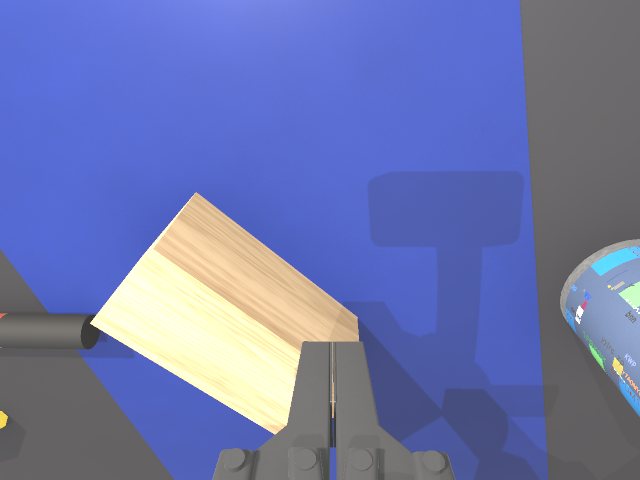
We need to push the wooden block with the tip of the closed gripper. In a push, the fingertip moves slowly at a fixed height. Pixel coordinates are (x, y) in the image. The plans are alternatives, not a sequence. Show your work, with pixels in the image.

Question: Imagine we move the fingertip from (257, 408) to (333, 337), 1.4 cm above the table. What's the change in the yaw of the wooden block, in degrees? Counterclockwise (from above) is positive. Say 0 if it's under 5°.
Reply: Center of mass: (245, 319)
Looking along the push, its line passes 3.9 cm right of the center of mass.
Pushing on the right turns it counterclockwise.
Answer: 41

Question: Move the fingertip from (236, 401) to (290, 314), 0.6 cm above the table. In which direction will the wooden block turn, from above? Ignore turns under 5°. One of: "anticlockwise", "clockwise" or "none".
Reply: Center of mass: (245, 319)
Looking along the push, its line passes 2.0 cm right of the center of mass.
Pushing on the right turns it counterclockwise.
Answer: anticlockwise

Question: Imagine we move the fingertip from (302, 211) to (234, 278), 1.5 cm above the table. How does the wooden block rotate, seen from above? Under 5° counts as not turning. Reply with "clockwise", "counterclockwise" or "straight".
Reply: Center of mass: (245, 319)
Looking along the push, its line passes 1.3 cm right of the center of mass.
Pushing on the right turns it counterclockwise.
Answer: counterclockwise
